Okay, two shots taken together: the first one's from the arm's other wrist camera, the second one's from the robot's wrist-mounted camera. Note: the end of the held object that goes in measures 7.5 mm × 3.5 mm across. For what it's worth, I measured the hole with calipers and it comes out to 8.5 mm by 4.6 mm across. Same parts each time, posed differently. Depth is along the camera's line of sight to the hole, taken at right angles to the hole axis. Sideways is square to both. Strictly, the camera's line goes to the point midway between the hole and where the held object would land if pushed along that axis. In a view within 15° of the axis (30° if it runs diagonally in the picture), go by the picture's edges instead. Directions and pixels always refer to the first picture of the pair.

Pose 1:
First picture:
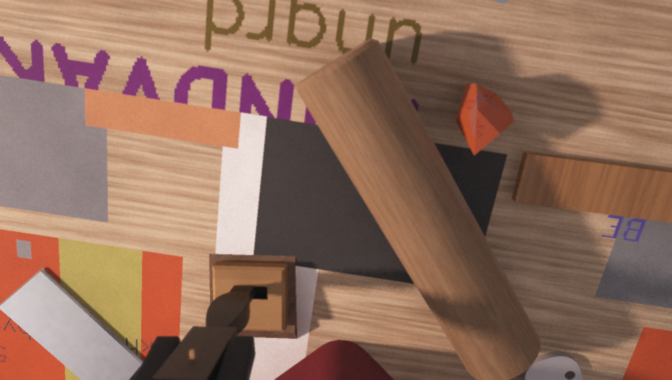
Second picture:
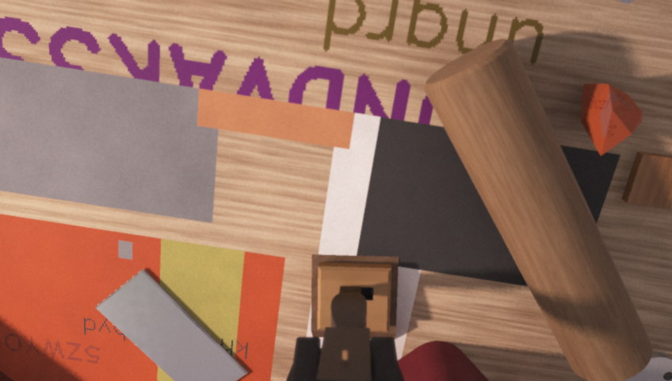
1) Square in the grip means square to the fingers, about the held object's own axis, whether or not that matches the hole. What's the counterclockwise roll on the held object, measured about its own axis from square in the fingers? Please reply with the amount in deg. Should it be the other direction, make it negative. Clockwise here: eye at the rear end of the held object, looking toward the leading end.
0

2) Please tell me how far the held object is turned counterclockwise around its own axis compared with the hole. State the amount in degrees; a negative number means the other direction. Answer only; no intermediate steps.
+1

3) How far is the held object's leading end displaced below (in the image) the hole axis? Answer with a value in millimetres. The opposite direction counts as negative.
-1.1

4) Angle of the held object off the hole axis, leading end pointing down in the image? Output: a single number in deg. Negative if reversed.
-1
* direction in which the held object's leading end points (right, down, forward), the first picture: [0.03, -0.17, 0.98]

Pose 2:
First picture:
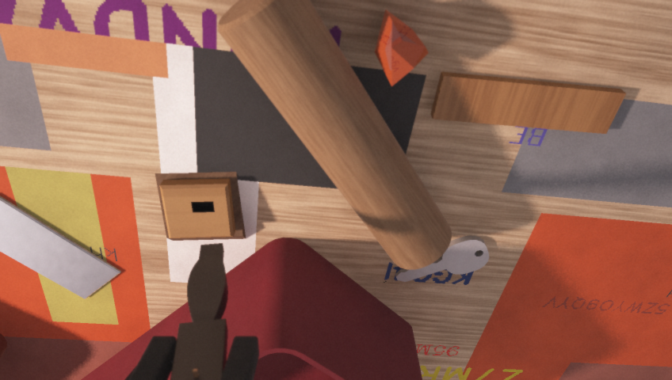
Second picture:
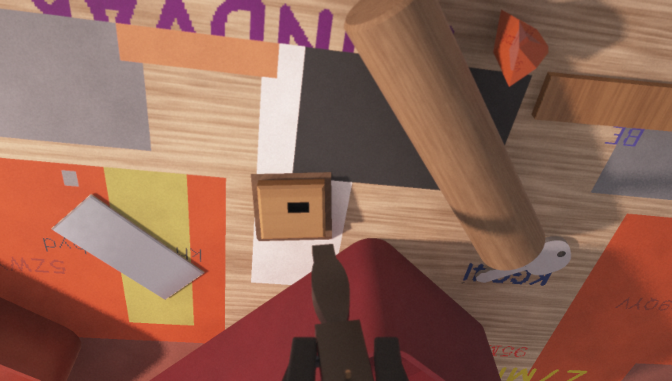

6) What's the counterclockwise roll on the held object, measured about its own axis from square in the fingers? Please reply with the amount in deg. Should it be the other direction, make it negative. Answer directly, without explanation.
-1

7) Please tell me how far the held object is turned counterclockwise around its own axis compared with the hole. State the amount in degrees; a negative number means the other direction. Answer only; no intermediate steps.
0

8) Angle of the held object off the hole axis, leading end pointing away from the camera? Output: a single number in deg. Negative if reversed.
-4
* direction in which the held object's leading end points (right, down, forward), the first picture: [-0.15, -0.54, 0.83]

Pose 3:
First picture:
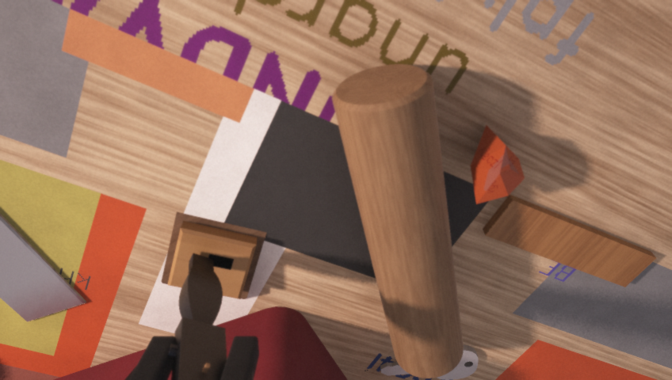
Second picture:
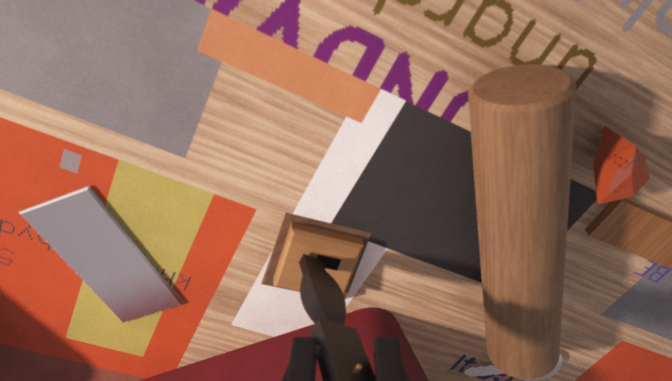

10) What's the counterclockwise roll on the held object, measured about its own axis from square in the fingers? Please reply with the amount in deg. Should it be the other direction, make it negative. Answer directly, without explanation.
-30

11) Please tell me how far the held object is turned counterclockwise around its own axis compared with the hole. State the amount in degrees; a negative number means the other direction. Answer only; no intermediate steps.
-11

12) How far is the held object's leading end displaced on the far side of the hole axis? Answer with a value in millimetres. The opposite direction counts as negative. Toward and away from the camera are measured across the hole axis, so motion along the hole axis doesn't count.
0.0
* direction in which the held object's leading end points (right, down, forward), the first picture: [-0.24, -0.44, 0.87]

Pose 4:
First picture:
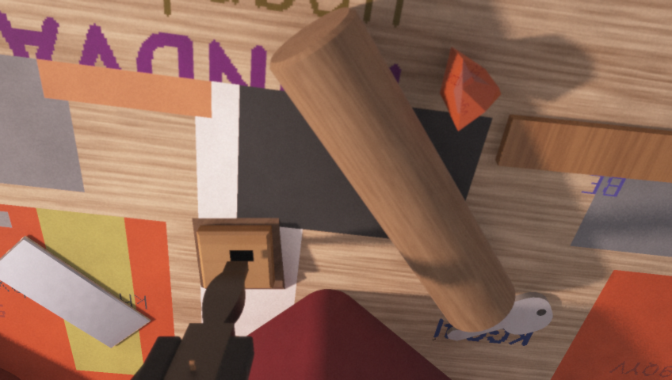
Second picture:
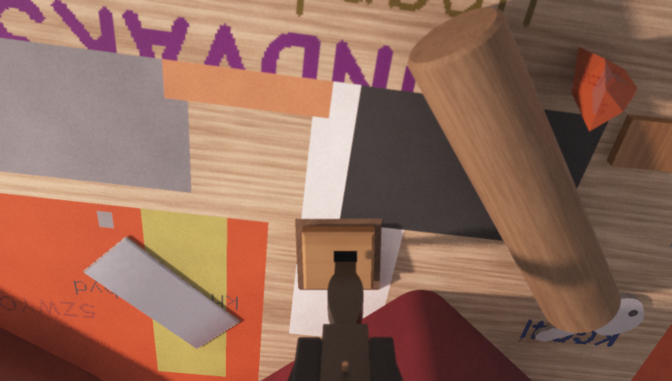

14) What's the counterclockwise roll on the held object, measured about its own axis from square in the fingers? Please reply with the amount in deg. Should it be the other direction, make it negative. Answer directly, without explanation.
0

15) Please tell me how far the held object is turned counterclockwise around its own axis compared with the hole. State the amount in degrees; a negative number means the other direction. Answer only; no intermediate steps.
0

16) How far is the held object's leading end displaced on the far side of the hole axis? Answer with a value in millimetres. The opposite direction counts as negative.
0.0

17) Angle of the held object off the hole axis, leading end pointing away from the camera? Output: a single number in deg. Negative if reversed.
0
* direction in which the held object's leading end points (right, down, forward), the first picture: [0.00, -0.38, 0.92]

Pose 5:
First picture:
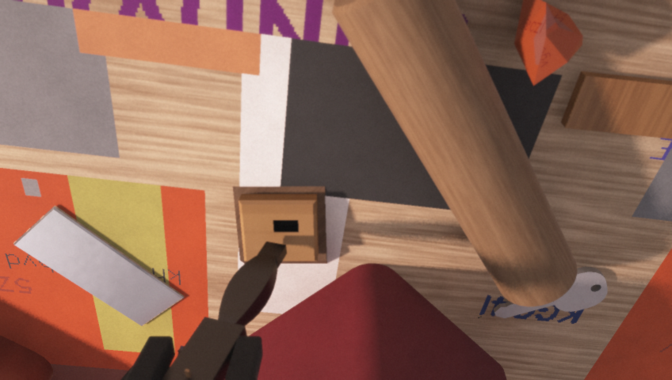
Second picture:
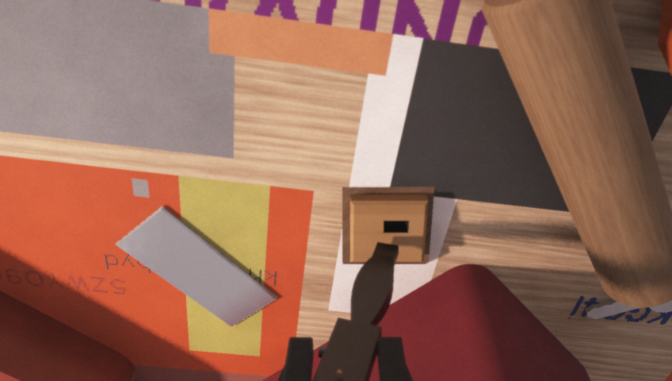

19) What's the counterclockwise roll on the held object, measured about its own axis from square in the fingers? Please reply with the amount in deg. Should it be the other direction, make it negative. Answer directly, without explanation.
+2

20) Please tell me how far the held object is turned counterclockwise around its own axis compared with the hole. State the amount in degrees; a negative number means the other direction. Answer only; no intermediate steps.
0

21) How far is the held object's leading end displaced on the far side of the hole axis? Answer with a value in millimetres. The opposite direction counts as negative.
+6.3

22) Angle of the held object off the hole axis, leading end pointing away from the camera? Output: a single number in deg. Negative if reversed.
-15
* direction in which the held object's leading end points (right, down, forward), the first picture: [0.29, -0.55, 0.78]
